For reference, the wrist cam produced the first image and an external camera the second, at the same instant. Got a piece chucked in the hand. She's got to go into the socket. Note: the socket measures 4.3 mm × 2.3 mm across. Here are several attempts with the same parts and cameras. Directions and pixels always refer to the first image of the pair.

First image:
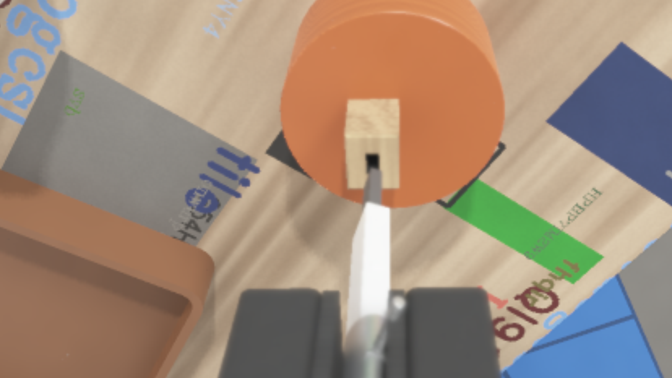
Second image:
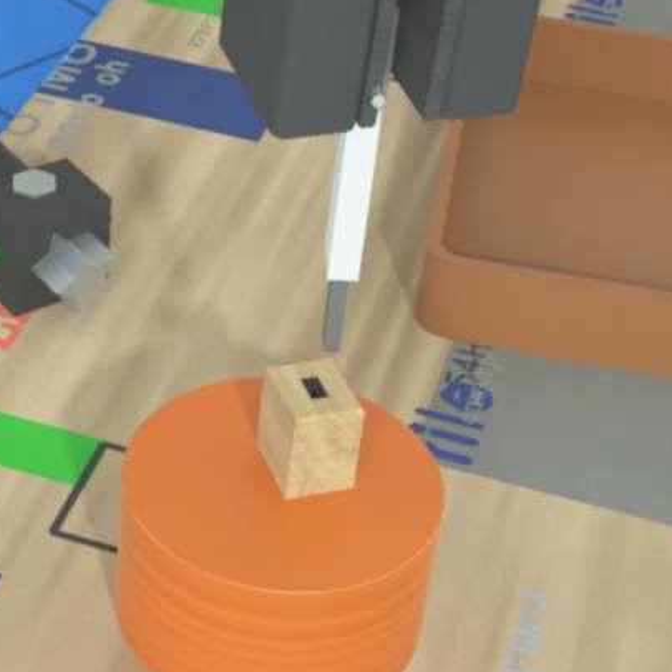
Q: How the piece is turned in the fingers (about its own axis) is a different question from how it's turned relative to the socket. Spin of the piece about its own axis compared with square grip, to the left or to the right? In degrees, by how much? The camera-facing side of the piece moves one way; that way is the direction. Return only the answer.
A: Right, 19 deg

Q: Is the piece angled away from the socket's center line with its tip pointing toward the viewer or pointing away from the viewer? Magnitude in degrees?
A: 0 deg
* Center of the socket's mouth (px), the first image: (372, 163)

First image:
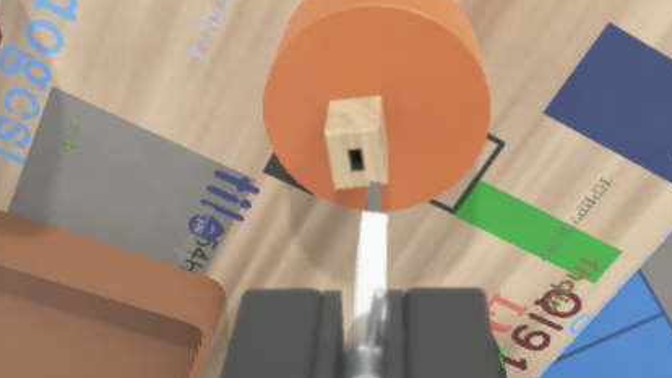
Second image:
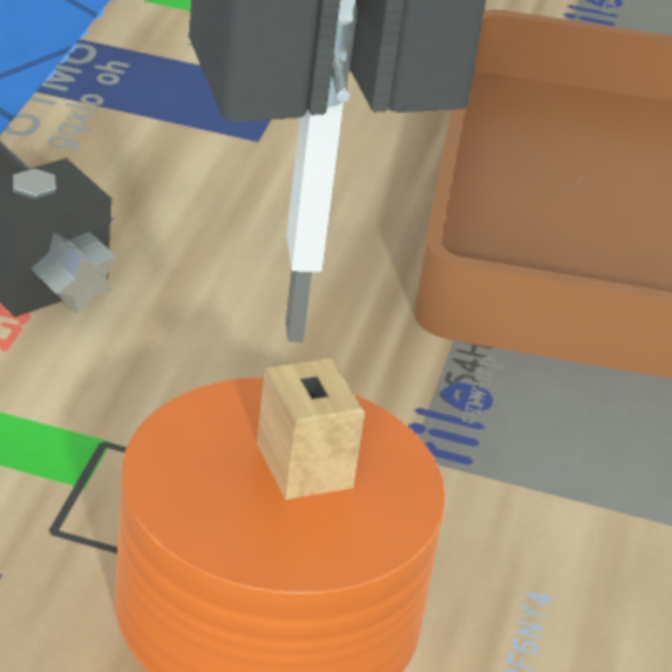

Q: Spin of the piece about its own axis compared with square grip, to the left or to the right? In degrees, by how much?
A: Right, 9 deg

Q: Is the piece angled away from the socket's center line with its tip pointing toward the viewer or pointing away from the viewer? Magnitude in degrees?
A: 0 deg
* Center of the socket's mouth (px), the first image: (356, 160)

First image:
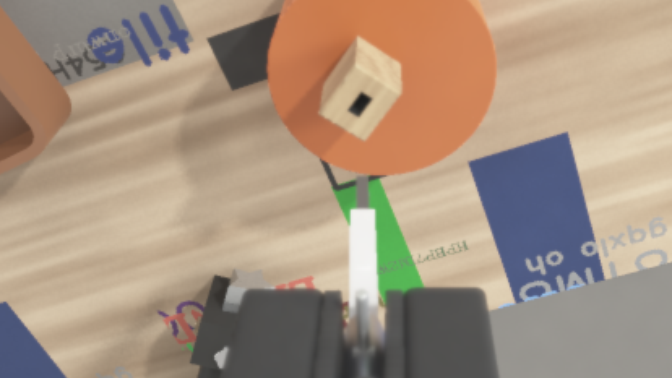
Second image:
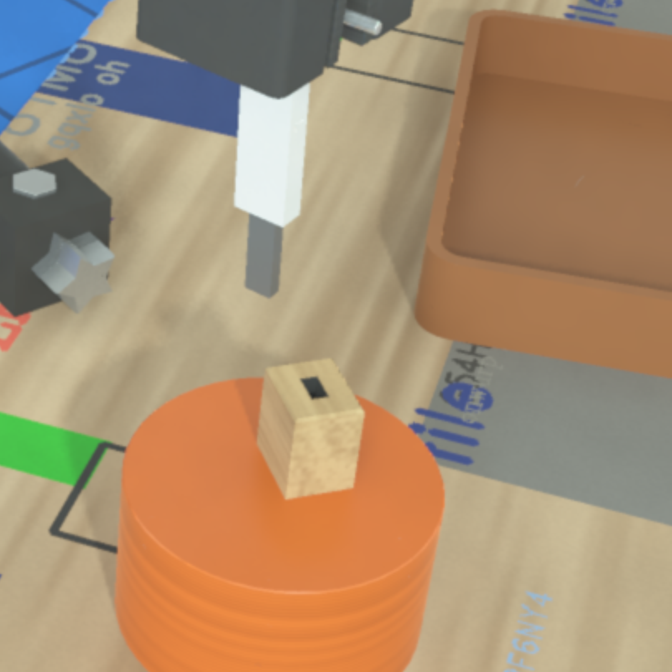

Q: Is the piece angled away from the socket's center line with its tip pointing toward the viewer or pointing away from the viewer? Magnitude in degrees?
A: Toward, 1 deg
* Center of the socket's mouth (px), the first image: (360, 104)

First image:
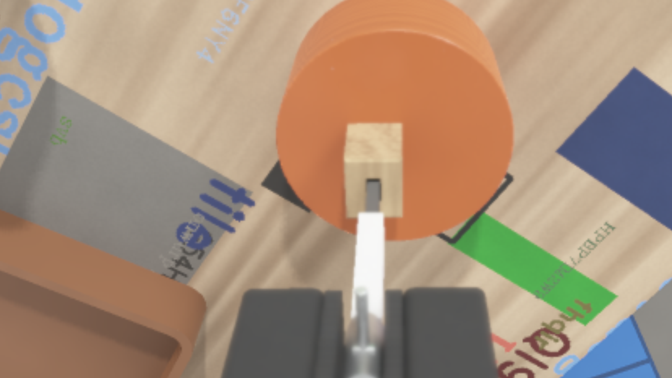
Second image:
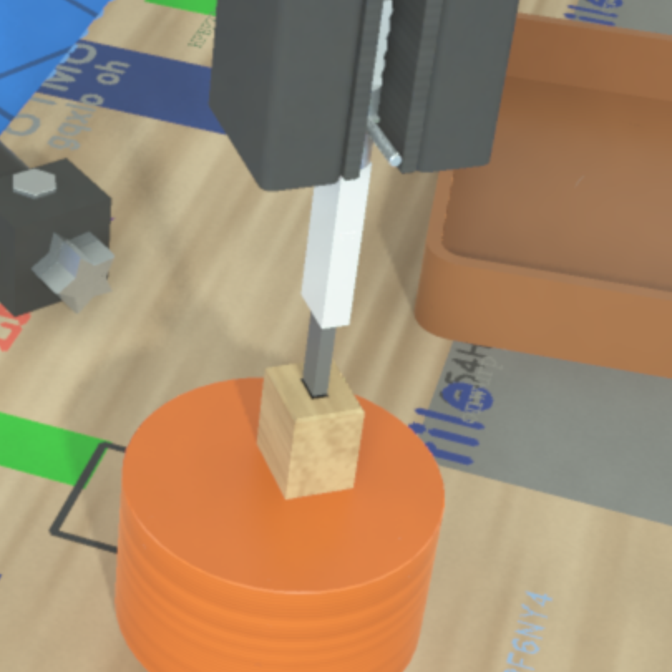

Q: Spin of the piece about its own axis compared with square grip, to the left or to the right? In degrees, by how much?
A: 0 deg

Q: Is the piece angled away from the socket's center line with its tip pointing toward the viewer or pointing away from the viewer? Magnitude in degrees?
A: 0 deg
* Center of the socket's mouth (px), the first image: (373, 190)
